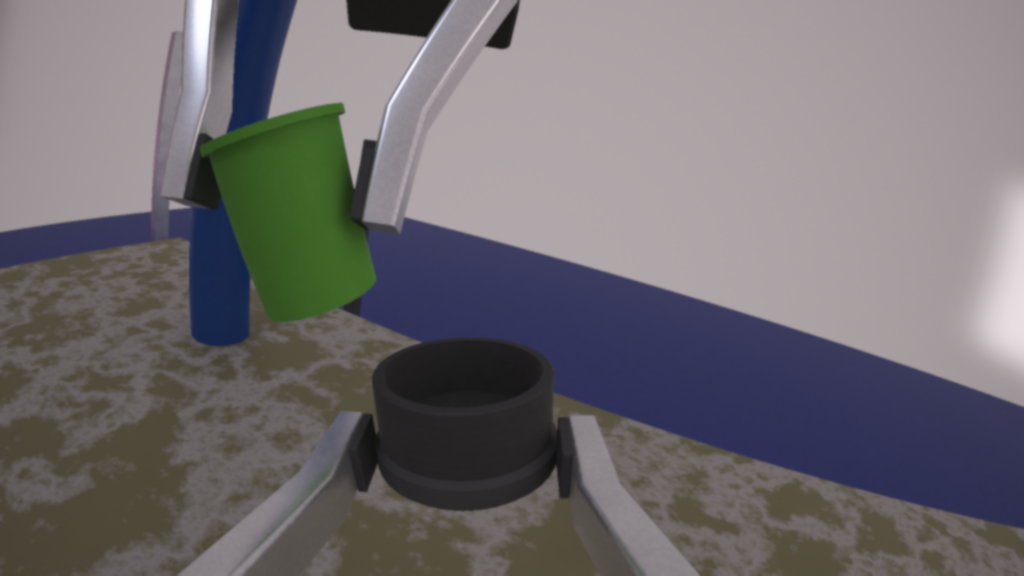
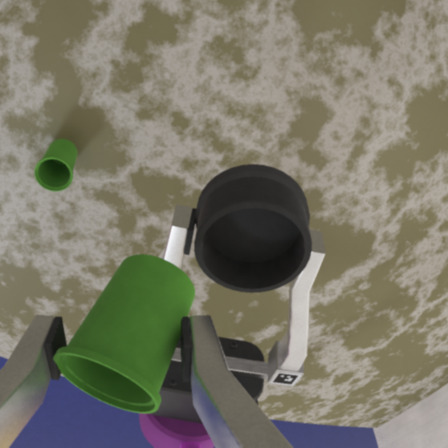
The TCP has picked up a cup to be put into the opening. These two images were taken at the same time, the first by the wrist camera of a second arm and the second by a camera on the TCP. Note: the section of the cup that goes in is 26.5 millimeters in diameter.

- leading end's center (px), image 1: (320, 294)
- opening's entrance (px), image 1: (462, 368)
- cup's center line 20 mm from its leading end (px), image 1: (293, 209)
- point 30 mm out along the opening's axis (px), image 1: (457, 241)
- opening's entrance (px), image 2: (253, 251)
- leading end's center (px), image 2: (156, 283)
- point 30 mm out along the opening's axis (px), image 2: (253, 316)
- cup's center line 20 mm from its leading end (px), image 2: (131, 332)
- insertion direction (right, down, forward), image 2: [0.19, -0.58, 0.79]
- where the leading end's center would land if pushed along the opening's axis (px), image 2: (166, 245)
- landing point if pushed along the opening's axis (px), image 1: (331, 373)
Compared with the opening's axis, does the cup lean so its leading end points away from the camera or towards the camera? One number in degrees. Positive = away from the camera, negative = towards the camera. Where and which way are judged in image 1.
+4
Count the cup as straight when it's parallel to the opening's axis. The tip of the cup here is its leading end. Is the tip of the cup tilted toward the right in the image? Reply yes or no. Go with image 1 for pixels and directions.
yes
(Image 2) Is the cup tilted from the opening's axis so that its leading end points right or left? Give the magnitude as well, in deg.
11° right
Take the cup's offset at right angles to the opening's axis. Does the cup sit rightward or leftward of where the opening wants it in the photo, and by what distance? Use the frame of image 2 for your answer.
Leftward, 31.3 mm
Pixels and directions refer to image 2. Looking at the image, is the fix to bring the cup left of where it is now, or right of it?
The fix is to bring it right.
